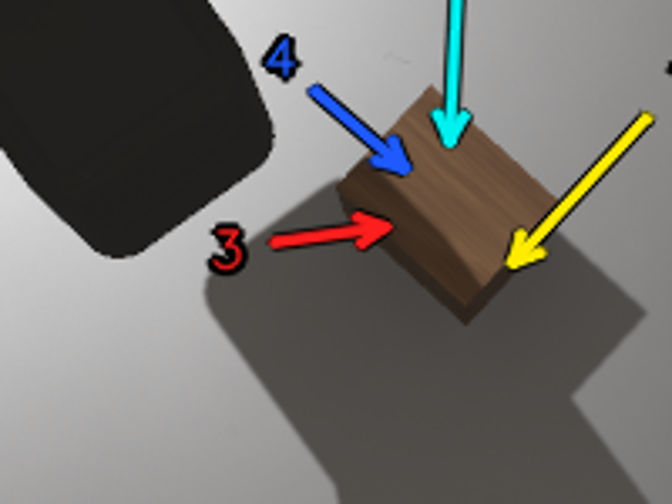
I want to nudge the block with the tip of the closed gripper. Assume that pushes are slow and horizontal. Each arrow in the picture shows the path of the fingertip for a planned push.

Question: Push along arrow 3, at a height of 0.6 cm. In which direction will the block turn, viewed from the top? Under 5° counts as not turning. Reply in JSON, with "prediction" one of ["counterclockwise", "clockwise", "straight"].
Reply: {"prediction": "clockwise"}
